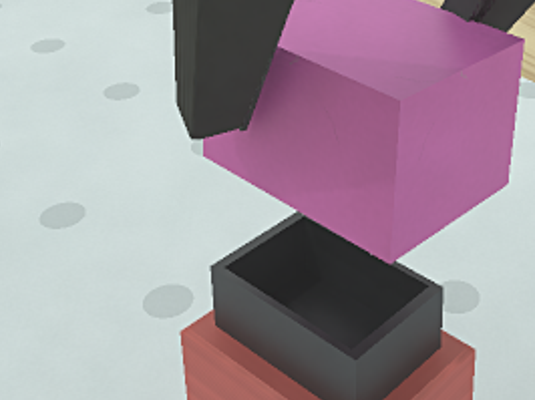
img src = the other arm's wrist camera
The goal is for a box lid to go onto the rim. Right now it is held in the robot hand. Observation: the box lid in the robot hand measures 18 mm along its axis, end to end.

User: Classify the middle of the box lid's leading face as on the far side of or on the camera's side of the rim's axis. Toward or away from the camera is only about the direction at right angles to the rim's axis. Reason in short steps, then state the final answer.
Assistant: Lower end at [354, 172], rim at [325, 276]
Gap along the axis ≈ 11.8 mm
Pushed straight on, it lands at [355, 257]
Its miss has a component of 17.7 px away from the camera
Scale that way ≈ 5.68 px/mm
Offset = 17.7 / 5.68 = 3.1 mm
=> Far side
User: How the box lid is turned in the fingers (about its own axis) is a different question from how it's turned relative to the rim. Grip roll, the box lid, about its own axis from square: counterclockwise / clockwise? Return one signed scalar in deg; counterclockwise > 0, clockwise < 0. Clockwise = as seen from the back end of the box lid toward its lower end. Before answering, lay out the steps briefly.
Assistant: Across its lower end, its midline runs from [269, 128] to [453, 223]
Square in the fingers, that would run from [299, 118] to [422, 238]
So it's rolled about 18° counterclockwise
=> 18
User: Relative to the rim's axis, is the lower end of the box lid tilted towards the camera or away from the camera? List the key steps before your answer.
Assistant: If it were straight, the box lid would be seen about 56° from end-on
It's seen about 58° from end-on
Its back end leans 58 - 56 = 2° away from the camera, so its lower end points towards the camera
=> Towards
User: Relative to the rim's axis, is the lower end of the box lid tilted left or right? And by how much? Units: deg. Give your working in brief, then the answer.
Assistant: Lower end at [354, 172]
10 mm back along its center line: [358, 92]
If it were straight, that would be at [354, 94]
The difference has a component of 3.8 px right
At about 9.35 px/mm, that's 3.8 / 9.35 = 0.4 mm
Its back end leans asin(0.4 / 10) = 2° that way, so its lower end points left
=> 2° left
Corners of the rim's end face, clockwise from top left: [210, 266], [301, 208], [443, 287], [355, 360]
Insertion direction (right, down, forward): [-0.02, 0.91, 0.42]
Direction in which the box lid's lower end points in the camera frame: [-0.06, 0.92, 0.38]
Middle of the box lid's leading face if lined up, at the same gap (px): [323, 189]
